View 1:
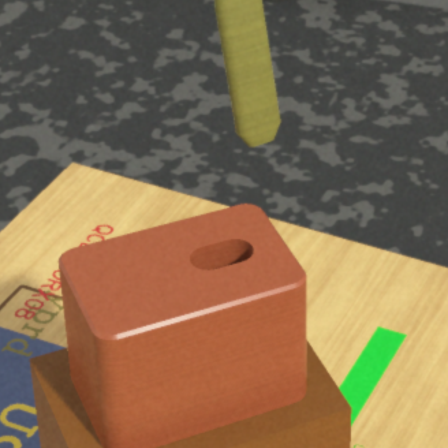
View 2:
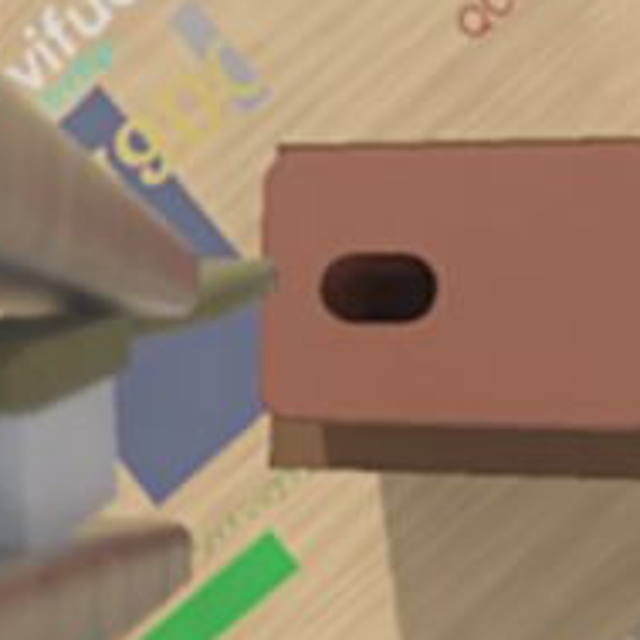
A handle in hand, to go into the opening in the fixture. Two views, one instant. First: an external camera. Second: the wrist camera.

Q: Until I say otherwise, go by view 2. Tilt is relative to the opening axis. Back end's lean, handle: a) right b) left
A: a
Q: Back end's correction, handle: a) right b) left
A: b
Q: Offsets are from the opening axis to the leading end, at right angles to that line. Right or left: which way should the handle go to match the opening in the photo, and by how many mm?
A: Right, 11 mm
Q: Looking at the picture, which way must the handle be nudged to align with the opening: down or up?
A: Up
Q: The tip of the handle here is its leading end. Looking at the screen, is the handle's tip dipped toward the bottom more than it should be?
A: No
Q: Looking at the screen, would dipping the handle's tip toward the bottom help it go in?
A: Yes
